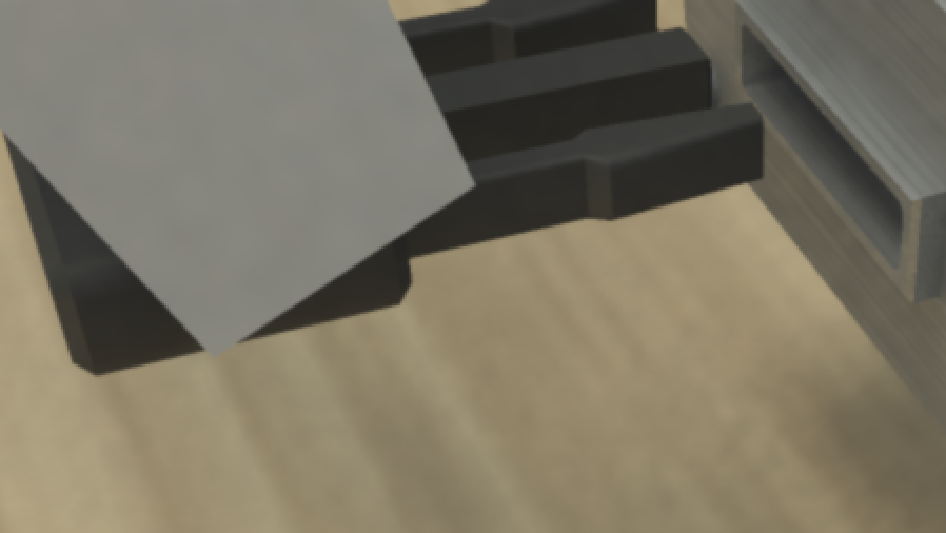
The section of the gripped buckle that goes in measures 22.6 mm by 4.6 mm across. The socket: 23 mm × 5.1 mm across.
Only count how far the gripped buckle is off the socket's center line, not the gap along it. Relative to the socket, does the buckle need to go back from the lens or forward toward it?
Forward toward the lens, 7.9 mm.

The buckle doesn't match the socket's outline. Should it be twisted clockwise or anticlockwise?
clockwise

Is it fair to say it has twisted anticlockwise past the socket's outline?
Yes

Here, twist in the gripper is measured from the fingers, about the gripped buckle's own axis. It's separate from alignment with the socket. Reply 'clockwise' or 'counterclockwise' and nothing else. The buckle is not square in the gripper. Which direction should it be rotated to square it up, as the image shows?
counterclockwise

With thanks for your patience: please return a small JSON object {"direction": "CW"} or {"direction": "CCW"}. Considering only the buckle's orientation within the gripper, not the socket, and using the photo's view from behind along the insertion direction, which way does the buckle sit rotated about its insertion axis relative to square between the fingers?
{"direction": "CW"}

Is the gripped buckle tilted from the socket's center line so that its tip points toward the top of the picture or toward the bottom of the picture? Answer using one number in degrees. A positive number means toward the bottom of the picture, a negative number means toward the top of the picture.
1

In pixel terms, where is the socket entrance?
(816, 142)

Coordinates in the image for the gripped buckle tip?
(701, 72)

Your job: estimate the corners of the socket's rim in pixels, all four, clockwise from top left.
(741, 19), (904, 206), (899, 276), (741, 86)

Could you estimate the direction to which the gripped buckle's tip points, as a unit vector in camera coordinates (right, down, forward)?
[0.90, -0.28, 0.33]

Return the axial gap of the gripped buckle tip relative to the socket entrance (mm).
3.6 mm

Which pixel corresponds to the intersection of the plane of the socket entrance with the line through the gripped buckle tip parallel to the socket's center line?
(751, 61)
